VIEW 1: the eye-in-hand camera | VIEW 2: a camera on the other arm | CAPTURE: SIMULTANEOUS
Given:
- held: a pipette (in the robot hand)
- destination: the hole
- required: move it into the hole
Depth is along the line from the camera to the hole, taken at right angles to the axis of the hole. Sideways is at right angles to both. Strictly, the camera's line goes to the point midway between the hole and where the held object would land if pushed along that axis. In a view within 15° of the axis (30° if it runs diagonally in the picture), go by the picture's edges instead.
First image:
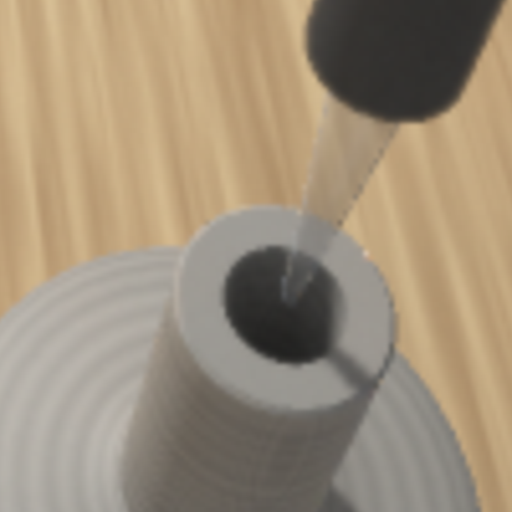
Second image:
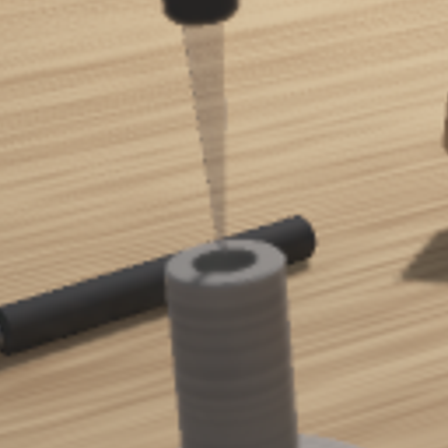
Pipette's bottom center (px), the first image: (288, 298)
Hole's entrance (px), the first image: (285, 304)
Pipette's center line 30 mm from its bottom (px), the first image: (381, 62)
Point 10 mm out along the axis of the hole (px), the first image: (312, 235)
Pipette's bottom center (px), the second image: (222, 252)
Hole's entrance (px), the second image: (224, 261)
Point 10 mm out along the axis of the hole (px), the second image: (218, 185)
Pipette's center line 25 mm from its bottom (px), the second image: (205, 59)
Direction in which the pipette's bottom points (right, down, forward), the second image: [0.04, 0.96, 0.26]
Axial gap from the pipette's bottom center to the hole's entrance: 1.2 mm
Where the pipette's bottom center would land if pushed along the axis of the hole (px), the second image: (223, 261)
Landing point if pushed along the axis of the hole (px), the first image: (285, 306)

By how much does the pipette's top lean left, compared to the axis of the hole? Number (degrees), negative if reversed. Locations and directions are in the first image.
0
